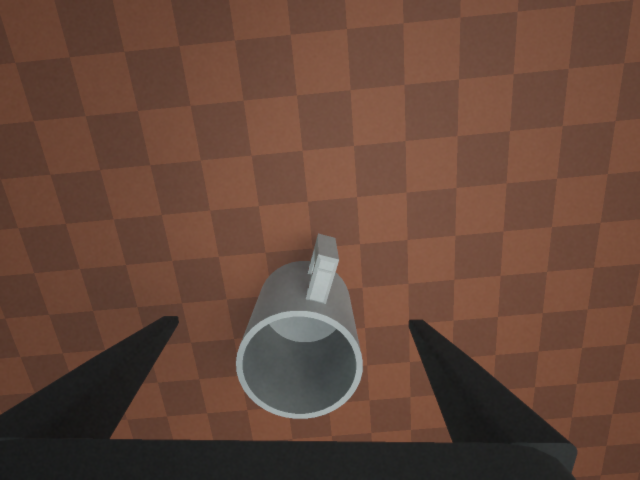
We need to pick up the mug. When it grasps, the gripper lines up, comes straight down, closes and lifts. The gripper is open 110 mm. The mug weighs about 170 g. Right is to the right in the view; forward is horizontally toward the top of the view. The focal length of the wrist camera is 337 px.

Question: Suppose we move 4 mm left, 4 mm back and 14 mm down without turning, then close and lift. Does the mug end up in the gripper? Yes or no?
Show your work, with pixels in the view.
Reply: Open fingertips: (183, 312) and (394, 315)
Their height above the table: 82 mm
Way in: clear.
Between the pads: nothing. They close 4 mm short of it.
Answer: No

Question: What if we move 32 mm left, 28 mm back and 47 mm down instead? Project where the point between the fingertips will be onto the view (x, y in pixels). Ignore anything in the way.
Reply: (249, 322)
